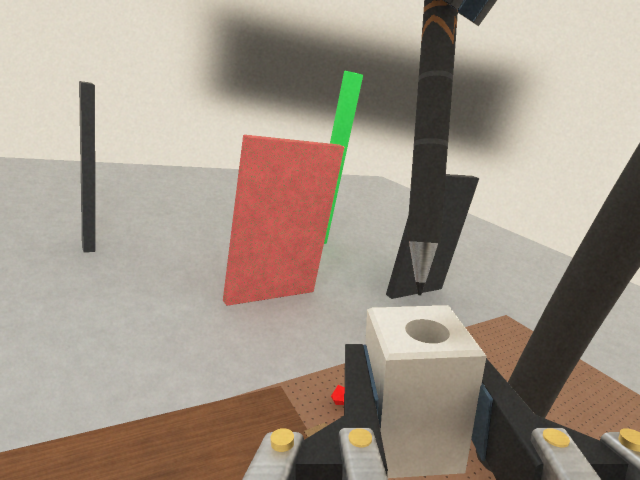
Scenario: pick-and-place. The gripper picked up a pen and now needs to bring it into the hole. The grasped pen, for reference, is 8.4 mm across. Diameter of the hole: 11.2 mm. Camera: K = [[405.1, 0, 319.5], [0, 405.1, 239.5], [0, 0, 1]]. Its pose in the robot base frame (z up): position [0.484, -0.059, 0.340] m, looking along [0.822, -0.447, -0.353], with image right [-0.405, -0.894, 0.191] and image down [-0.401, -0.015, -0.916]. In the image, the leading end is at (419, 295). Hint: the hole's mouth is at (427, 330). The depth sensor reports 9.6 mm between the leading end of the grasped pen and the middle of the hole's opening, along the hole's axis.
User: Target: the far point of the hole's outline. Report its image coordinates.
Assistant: (428, 319)
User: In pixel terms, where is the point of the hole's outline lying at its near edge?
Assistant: (426, 342)
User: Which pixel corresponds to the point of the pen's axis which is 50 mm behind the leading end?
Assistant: (434, 97)
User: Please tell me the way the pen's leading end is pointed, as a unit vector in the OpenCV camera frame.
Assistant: [-0.07, 1.00, 0.01]
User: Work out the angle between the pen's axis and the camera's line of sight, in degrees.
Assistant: 83°
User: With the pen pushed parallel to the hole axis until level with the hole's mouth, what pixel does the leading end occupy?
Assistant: (416, 327)
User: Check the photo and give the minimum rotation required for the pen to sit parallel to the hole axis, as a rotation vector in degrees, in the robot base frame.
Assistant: [-11, -16, 4]
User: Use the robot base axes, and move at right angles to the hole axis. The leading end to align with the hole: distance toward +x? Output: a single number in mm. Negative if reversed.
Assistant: -2.2
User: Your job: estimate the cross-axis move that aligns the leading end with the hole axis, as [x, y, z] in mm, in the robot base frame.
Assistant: [-2.2, -1.8, 0.5]
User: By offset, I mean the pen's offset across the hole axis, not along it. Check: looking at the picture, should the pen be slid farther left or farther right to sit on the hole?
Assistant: Farther right
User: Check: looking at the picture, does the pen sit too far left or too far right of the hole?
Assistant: Too far left
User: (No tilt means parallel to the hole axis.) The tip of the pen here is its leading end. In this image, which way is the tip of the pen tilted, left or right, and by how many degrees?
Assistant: Right, 2 degrees
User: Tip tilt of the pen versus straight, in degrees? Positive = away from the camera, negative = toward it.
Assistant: -20°
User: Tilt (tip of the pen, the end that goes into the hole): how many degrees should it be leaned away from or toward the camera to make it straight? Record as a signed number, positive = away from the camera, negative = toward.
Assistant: 20°
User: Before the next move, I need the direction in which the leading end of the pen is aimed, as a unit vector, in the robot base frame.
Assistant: [-0.36, 0.04, -0.93]
